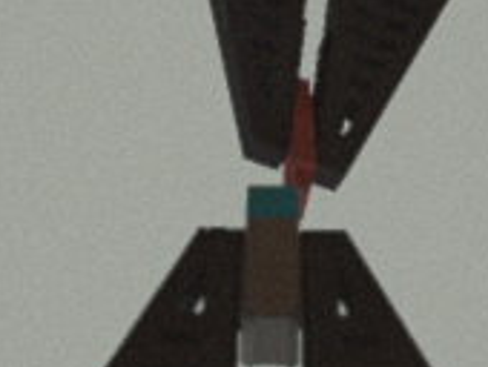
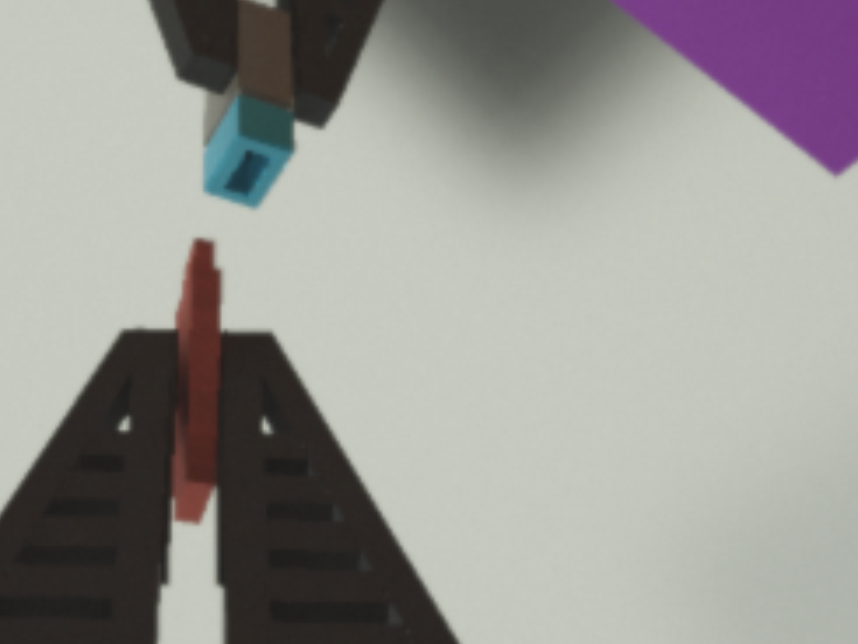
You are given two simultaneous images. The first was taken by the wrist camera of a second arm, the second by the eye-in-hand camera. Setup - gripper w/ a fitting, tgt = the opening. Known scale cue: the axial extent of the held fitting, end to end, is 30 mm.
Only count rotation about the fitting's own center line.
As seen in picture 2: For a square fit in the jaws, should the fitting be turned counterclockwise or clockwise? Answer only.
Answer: Counterclockwise
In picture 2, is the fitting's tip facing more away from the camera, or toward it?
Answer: Away
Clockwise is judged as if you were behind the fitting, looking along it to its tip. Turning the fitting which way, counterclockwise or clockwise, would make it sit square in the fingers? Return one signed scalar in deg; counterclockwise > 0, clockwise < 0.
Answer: 11
